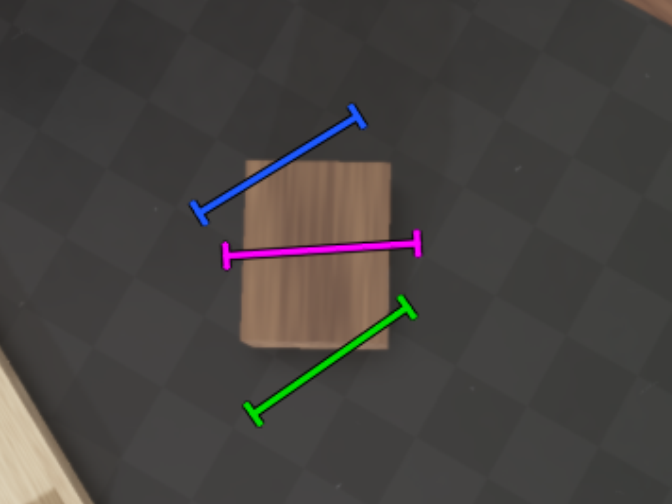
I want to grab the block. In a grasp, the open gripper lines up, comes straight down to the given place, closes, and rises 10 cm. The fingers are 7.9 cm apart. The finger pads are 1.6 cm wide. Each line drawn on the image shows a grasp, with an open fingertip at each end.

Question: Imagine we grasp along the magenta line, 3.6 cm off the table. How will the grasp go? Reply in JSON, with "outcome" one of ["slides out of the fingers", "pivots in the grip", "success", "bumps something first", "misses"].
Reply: {"outcome": "success"}
